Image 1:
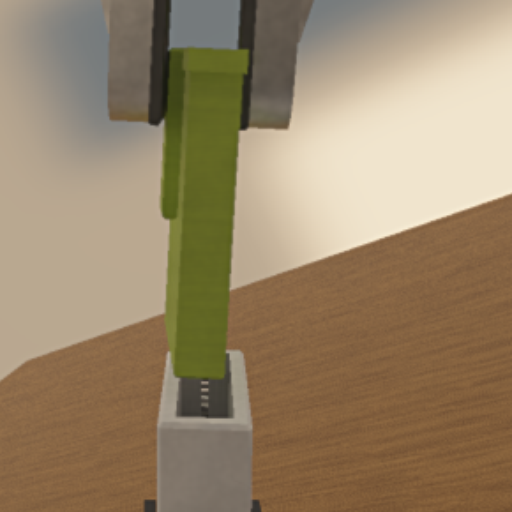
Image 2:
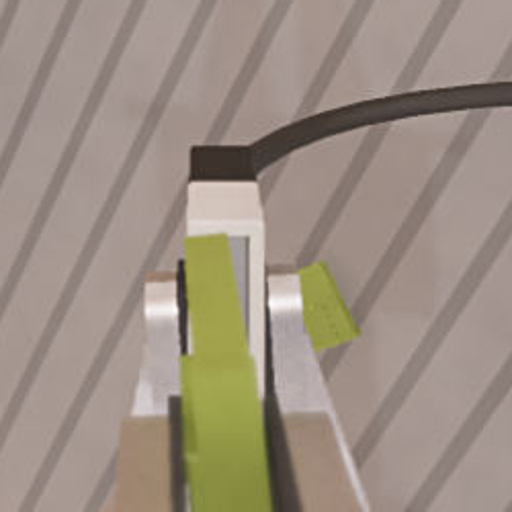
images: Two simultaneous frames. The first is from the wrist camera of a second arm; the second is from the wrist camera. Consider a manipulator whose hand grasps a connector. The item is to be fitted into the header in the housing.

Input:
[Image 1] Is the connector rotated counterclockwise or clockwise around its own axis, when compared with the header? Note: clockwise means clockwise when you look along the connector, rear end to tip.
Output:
Counterclockwise
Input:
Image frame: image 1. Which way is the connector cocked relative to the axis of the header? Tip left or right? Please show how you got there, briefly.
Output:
Tip at (191, 348)
20 mm back along its center line: (202, 145)
If it were straight, that would be at (193, 145)
The difference has a component of 9.6 px right
At about 10.51 px/mm, that's 9.6 / 10.51 = 0.9 mm
Its rear end leans asin(0.9 / 20) = 3° that way, so its tip points left
Answer: Left
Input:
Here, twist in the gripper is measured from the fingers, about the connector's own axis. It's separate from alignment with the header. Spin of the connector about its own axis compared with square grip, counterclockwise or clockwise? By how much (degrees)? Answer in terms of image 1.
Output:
Counterclockwise, 5 degrees
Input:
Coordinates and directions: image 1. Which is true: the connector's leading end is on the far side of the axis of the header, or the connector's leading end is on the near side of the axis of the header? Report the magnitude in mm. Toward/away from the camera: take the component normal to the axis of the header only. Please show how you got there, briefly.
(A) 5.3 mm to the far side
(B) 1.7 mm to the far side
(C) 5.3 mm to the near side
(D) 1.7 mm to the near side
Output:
Image 1: tip at (191, 348), header at (205, 382)
Image 2: tip at (213, 310), header at (226, 313)
Let g be the gap along the axis, d the offset away from image 1's camera, and s the offset to the right in image 1
s ≈ -1.4 mm
In image 1 it looks 3.1 mm out along the axis: 0.94 g + 0.34 d = 3.1
In image 2 it looks -0.4 mm out along the axis: 0.44 g - 0.9 d + 0.03 s = -0.4
Solving: g = 2.7 mm, d = 1.7 mm
Answer: B
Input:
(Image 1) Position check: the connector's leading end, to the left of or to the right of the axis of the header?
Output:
Left
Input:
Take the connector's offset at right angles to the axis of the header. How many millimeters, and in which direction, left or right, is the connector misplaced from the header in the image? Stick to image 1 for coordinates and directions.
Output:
1.4 mm, left
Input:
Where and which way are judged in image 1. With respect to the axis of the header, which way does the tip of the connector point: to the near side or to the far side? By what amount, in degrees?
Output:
0 degrees
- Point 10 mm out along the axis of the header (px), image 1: (206, 280)
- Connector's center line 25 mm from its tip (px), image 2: (231, 451)
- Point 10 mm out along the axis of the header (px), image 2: (228, 360)
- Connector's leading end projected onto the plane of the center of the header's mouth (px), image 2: (213, 298)
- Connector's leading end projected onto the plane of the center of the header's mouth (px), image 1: (191, 375)
